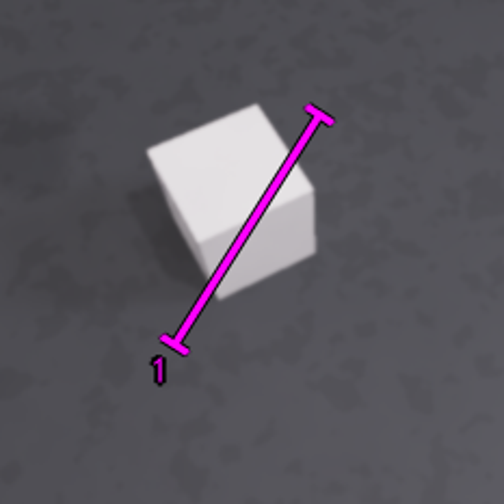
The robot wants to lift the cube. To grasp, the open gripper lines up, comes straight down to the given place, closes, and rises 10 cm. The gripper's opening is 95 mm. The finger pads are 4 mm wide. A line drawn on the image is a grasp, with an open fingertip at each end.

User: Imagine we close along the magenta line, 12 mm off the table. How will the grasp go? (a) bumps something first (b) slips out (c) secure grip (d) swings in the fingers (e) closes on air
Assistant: c
